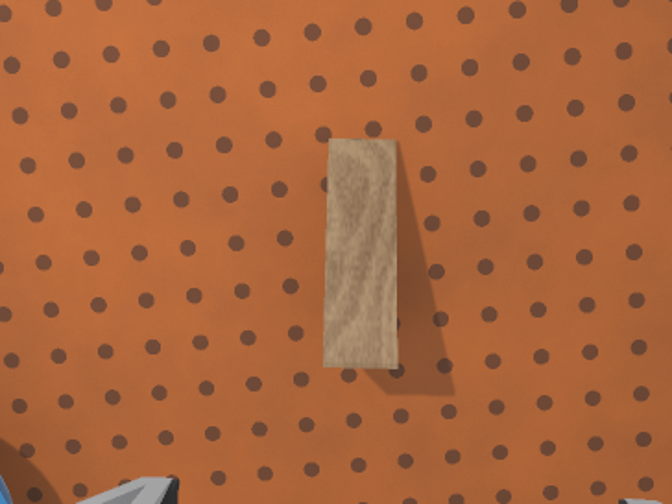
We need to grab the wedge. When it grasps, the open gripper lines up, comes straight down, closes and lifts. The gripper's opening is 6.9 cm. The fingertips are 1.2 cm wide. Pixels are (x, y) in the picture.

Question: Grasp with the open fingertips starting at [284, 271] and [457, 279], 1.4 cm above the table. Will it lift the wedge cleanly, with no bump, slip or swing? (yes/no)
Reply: yes
